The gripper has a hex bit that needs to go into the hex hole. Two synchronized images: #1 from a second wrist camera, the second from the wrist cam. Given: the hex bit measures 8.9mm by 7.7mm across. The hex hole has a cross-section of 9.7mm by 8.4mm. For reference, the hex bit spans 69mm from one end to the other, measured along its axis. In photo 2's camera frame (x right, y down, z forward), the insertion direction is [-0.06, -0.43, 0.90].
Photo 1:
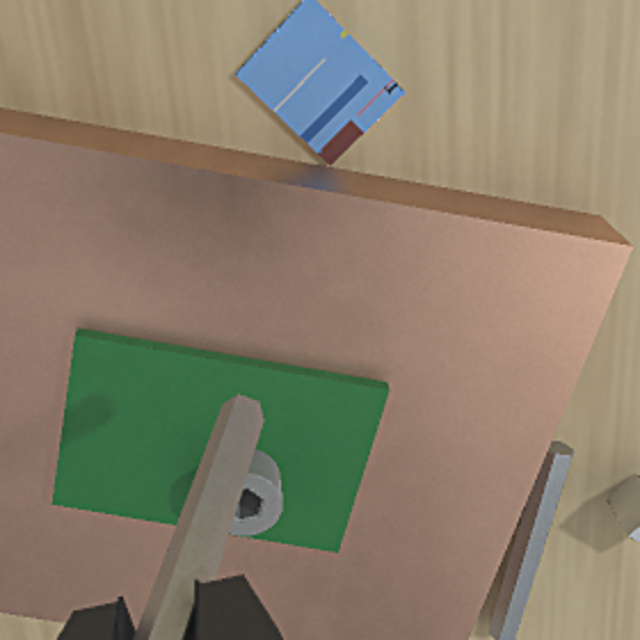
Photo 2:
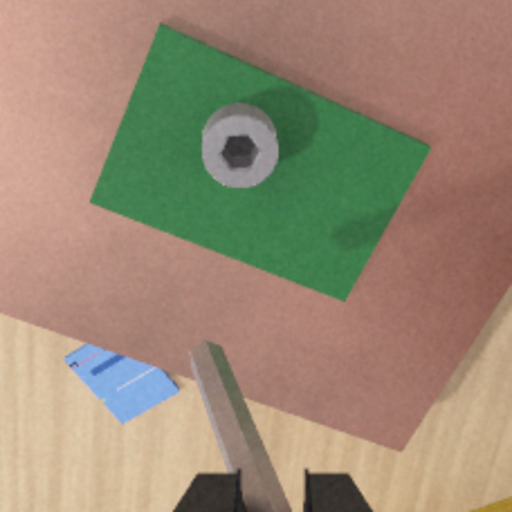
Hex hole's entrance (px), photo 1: [243, 505]
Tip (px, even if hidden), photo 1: [243, 411]
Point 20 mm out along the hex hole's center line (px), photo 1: [244, 558]
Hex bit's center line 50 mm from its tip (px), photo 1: [183, 587]
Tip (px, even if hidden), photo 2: [205, 354]
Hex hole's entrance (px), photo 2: [240, 152]
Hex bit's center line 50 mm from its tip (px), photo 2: [258, 490]
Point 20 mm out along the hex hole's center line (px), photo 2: [242, 180]
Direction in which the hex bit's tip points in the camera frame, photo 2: [-0.27, -0.41, 0.87]
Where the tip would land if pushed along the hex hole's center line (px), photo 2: [207, 302]
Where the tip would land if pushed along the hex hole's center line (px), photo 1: [241, 350]
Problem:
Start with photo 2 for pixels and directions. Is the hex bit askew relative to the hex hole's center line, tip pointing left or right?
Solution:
Left
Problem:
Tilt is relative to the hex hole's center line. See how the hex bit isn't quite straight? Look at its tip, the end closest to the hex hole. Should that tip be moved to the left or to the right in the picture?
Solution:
Right
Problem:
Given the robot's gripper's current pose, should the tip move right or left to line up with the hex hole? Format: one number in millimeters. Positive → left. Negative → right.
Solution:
-8.7
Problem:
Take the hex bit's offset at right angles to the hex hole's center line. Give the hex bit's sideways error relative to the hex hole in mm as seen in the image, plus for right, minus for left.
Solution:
-8.7 mm
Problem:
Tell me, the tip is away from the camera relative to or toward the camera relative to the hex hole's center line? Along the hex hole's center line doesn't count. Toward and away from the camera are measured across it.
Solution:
Away
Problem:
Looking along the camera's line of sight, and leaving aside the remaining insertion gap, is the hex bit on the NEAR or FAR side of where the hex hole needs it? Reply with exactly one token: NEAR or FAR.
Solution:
FAR
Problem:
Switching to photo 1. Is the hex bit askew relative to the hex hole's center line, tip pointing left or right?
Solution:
Right
